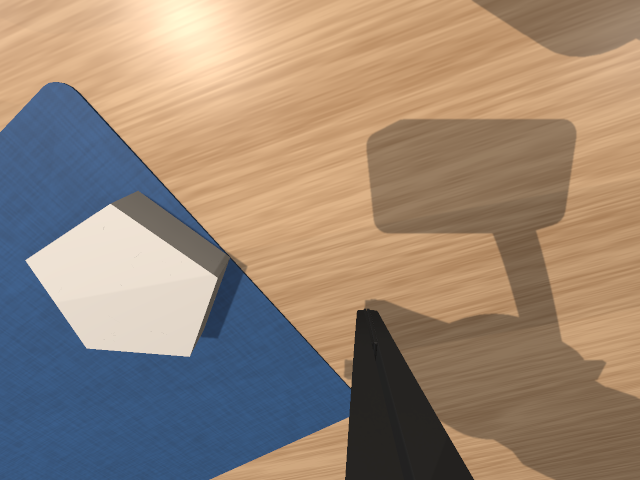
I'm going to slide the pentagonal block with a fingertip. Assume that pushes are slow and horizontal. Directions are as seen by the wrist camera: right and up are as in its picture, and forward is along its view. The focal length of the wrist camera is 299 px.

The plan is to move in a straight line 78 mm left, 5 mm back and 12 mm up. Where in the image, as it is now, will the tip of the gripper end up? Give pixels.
[185, 292]

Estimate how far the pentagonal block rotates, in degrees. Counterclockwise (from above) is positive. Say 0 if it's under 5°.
0

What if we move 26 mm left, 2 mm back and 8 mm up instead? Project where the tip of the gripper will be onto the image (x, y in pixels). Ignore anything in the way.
[306, 301]

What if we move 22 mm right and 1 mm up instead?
[415, 314]
